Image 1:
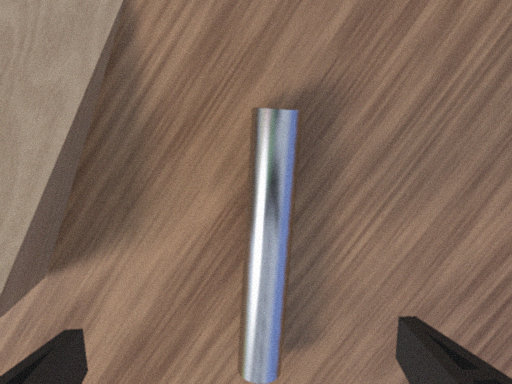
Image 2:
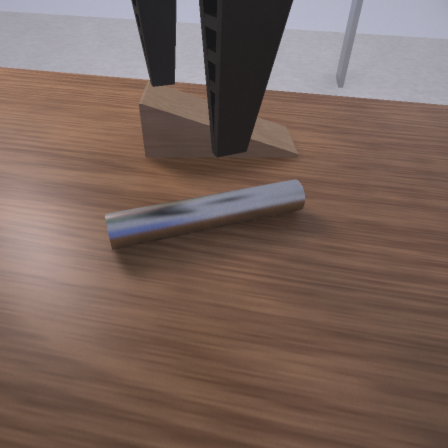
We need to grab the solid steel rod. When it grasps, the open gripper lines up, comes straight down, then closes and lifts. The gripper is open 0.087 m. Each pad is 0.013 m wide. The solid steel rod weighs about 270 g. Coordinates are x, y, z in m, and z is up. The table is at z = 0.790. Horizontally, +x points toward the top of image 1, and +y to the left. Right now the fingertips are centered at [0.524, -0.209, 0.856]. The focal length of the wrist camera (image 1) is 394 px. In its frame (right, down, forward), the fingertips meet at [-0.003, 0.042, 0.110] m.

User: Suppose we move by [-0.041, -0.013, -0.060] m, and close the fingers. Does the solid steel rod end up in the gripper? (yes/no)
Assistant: yes

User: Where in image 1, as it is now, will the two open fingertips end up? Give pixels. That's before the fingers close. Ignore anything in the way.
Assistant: [173, 348] and [365, 340]

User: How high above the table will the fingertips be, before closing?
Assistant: 0.006 m
